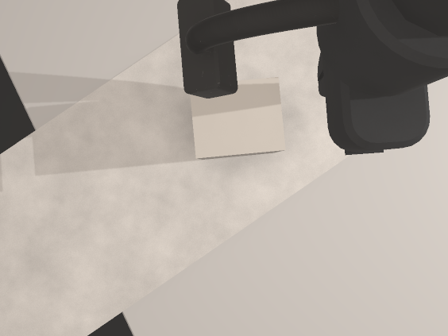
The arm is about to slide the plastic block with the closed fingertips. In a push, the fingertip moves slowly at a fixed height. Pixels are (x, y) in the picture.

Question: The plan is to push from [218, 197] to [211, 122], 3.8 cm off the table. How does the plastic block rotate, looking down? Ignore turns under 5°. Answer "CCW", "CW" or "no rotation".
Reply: CW
